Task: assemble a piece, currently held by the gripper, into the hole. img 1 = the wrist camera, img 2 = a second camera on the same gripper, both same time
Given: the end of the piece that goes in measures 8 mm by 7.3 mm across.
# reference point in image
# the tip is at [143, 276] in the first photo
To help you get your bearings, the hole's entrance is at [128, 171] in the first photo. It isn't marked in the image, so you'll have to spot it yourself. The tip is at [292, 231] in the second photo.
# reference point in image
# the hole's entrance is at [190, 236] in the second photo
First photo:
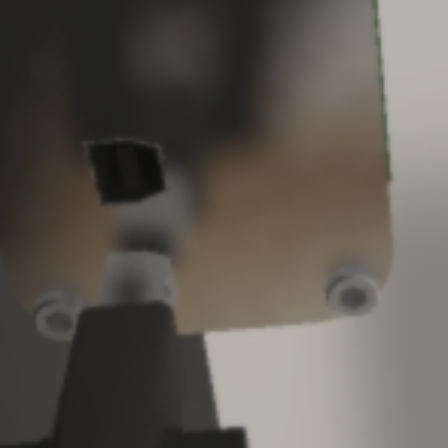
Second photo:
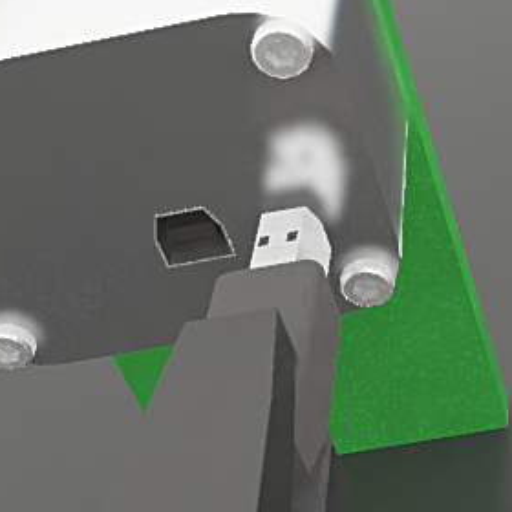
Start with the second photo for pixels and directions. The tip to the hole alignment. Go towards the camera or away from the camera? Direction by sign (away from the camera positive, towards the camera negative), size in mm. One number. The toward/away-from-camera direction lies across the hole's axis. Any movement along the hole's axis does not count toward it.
+6.2
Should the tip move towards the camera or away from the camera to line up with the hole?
Away
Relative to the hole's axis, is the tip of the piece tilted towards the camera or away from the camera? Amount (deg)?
1 deg away
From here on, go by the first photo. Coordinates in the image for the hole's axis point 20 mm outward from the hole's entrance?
[104, 283]
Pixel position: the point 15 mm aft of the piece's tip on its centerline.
[130, 362]
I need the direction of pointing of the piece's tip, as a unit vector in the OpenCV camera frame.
[-0.03, -0.53, 0.85]
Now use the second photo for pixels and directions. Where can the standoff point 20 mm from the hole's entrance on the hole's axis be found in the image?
[158, 351]
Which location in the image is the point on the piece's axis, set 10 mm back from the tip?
[282, 285]
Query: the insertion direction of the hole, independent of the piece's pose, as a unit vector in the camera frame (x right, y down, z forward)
[-0.02, -0.54, 0.84]
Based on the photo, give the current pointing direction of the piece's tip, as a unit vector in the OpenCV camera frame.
[-0.01, -0.53, 0.85]
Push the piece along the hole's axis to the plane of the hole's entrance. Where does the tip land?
[294, 219]
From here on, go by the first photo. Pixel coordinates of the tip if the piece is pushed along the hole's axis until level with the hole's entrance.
[145, 263]
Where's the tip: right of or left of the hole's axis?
Right
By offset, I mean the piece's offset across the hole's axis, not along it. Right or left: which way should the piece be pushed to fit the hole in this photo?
It should be pushed to the left.
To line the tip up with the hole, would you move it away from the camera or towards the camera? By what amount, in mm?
13.1 mm towards
